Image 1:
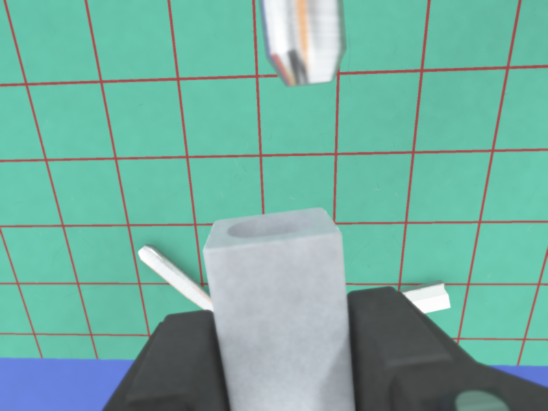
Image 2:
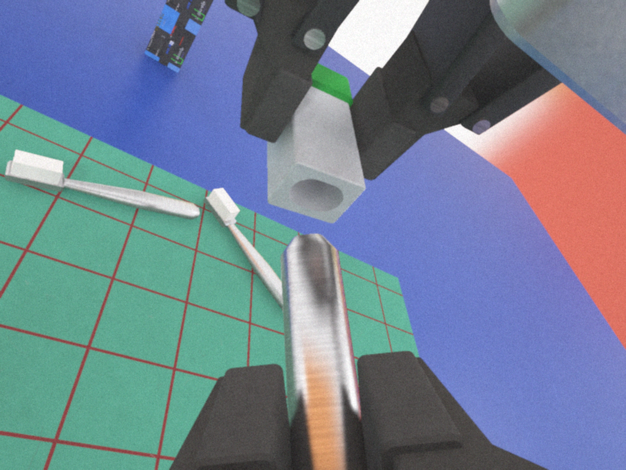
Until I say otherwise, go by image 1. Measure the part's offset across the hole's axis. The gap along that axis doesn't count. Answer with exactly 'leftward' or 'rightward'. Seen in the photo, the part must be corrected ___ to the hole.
leftward
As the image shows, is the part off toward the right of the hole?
Yes
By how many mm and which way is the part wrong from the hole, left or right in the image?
8.4 mm right
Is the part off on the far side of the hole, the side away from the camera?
No
